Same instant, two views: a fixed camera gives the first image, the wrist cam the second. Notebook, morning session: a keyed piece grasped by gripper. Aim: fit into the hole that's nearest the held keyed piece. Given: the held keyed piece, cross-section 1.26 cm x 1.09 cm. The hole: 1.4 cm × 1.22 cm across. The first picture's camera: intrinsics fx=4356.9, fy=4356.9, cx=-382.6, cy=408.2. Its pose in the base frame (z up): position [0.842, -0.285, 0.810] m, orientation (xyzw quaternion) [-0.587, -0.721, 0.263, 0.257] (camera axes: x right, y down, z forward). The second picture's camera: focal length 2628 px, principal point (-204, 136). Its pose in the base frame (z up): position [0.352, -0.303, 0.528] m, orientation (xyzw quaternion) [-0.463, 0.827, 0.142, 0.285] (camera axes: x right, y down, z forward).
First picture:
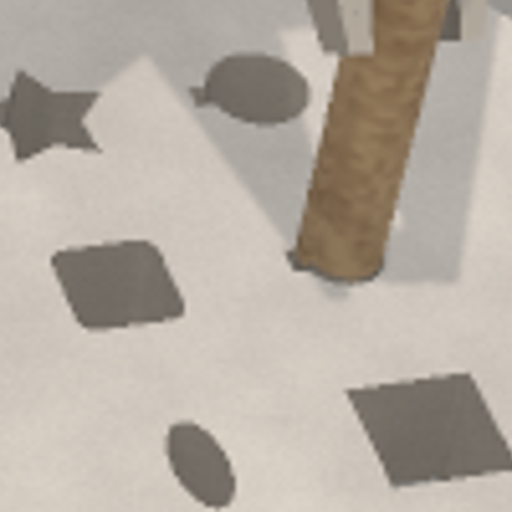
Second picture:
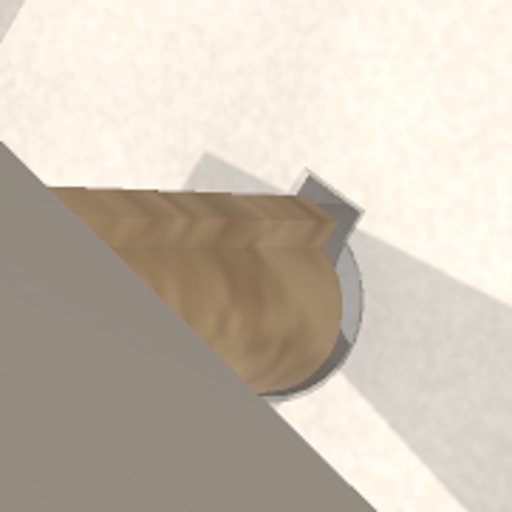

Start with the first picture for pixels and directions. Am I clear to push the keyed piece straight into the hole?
Yes. It's lined up and straight, so slide it straight in.
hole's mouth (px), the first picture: (341, 252)
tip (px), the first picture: (344, 251)
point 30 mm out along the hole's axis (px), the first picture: (381, 97)
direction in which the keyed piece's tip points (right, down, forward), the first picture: [-0.05, 0.68, 0.73]
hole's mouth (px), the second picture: (266, 298)
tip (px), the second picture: (261, 304)
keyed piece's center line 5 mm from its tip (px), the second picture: (224, 305)
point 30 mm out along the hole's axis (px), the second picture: (5, 309)
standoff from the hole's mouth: 0.0 cm
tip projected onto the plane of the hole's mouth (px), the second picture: (263, 304)
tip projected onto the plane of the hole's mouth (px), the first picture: (344, 252)
